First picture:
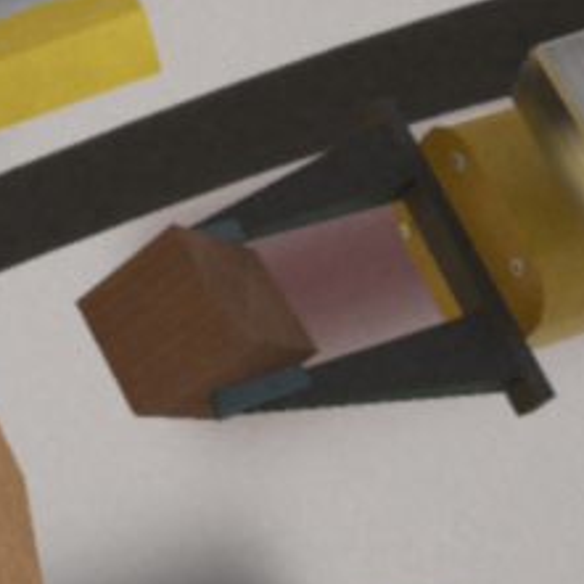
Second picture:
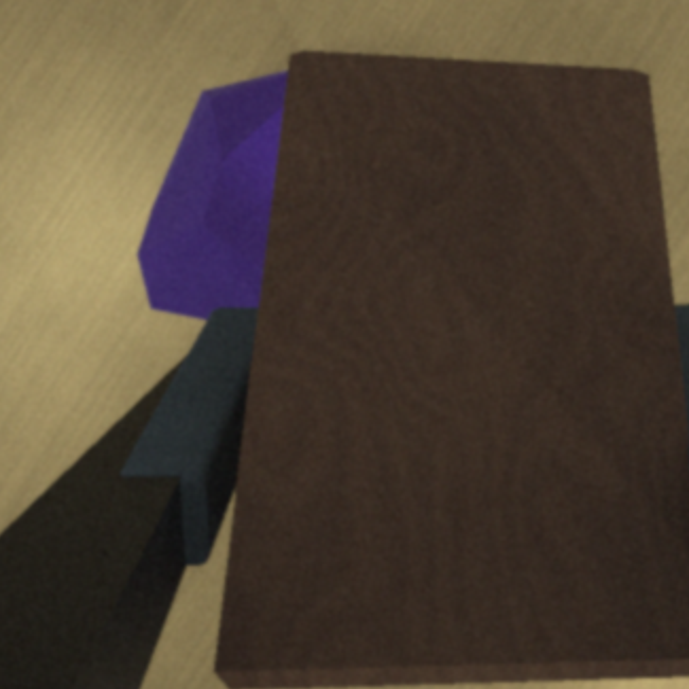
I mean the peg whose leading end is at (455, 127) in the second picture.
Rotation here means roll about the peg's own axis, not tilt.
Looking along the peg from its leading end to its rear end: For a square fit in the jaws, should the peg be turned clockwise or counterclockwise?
Clockwise
